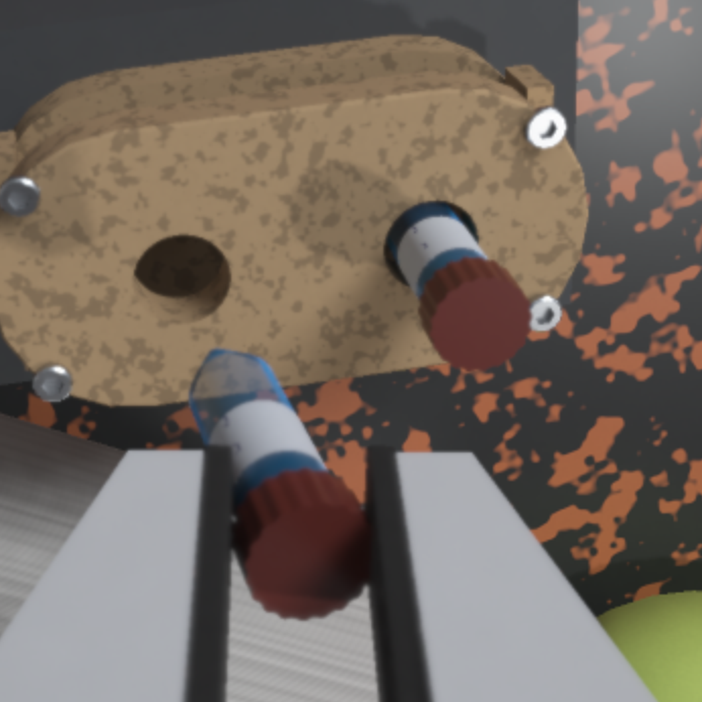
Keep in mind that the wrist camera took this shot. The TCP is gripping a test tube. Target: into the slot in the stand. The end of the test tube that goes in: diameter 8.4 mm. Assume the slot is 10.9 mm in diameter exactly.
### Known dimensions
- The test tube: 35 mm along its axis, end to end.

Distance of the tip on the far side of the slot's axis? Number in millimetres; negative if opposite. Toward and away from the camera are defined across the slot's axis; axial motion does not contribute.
-0.5
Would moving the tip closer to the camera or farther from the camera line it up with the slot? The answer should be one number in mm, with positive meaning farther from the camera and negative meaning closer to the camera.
0.5
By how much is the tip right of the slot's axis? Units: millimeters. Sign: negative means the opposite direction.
1.7
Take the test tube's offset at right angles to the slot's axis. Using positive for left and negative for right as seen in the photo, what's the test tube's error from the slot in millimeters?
-1.7 mm
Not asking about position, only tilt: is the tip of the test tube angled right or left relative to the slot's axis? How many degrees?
5.6 degrees left
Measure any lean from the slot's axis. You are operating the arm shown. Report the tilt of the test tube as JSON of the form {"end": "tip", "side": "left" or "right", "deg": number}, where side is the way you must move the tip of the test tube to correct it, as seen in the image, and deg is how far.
{"end": "tip", "side": "right", "deg": 5.6}
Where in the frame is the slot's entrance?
(182, 280)
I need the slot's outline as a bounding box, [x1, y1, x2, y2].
[132, 234, 230, 324]
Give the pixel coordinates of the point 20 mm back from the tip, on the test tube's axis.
(264, 460)
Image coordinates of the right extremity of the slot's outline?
(230, 269)
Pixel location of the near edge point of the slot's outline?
(171, 235)
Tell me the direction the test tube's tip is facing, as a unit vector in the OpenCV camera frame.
[-0.22, -0.42, 0.88]
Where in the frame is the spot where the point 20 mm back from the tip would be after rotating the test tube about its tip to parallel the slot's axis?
(242, 468)
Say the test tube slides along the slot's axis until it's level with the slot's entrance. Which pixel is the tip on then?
(195, 272)
